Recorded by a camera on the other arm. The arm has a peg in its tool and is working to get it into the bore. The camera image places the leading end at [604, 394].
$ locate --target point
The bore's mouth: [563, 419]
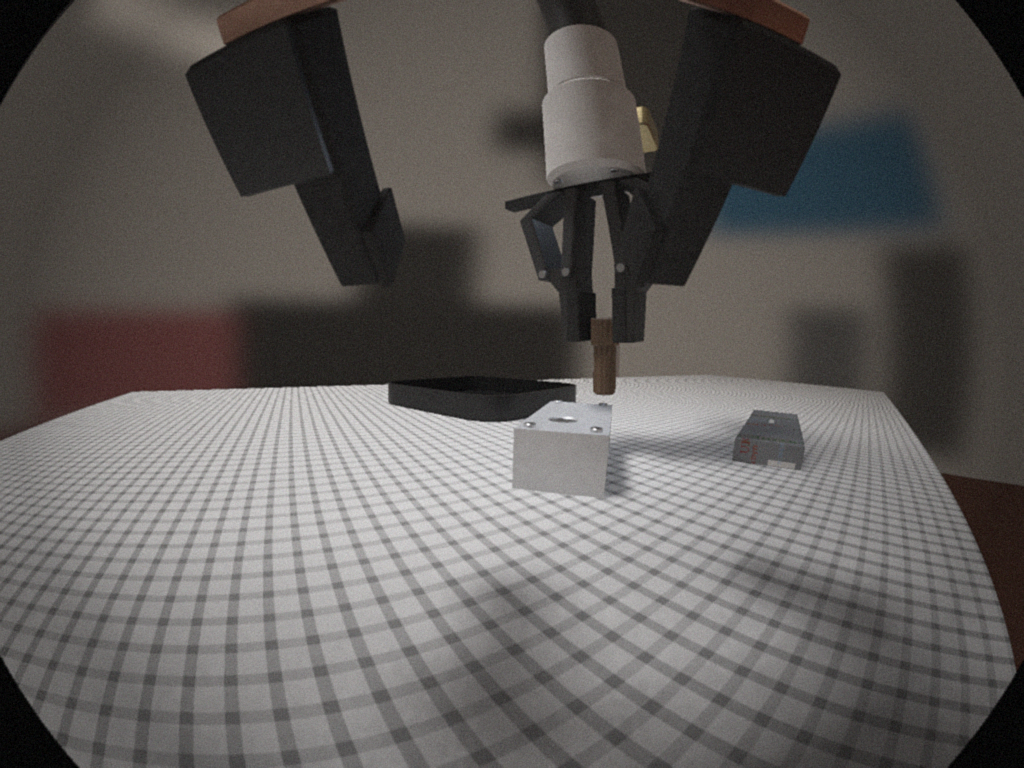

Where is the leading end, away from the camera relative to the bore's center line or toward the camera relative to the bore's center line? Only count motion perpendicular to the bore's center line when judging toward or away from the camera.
away
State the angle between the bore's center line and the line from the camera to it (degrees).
79.3°
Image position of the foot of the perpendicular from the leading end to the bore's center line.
[564, 401]
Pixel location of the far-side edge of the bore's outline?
[564, 417]
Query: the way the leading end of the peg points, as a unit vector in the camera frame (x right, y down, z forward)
[0.00, 1.00, 0.05]
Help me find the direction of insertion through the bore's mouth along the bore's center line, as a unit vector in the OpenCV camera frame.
[-0.03, 1.00, 0.08]
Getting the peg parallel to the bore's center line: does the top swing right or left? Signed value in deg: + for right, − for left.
1.7
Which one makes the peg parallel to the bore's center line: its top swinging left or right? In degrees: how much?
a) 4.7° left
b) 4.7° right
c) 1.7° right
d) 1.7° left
c
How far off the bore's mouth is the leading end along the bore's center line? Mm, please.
8 mm
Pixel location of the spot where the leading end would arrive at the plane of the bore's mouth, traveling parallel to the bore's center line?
[603, 409]
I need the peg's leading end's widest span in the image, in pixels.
17 px
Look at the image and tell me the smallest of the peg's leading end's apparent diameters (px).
2 px
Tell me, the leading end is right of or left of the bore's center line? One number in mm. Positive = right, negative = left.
20
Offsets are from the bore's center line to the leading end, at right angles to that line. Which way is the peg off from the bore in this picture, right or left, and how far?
Right, 20 mm
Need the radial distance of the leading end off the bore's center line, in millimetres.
43 mm
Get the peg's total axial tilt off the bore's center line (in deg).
2.2°
